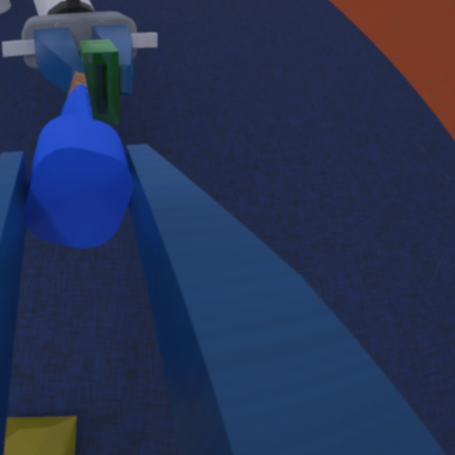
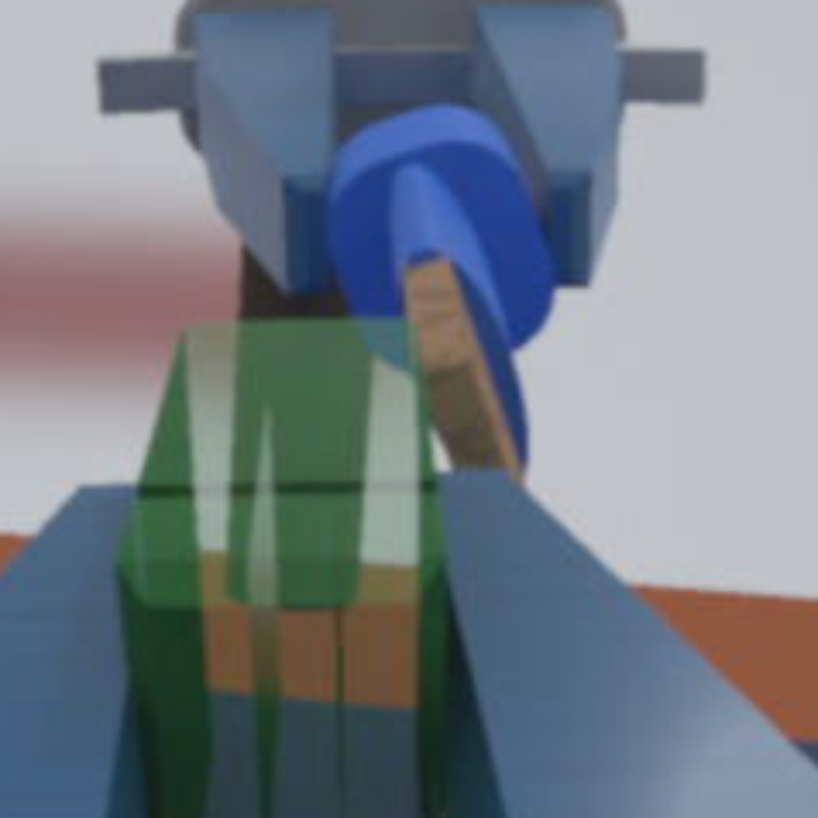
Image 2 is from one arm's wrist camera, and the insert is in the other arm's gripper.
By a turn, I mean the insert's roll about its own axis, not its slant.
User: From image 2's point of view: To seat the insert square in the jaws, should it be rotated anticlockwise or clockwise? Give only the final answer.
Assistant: Clockwise
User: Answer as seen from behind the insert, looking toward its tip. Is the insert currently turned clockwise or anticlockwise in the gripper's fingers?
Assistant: Clockwise
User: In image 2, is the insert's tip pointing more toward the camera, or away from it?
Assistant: Toward
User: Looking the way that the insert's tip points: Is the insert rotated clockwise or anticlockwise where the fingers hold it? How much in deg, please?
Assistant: Clockwise, 19°
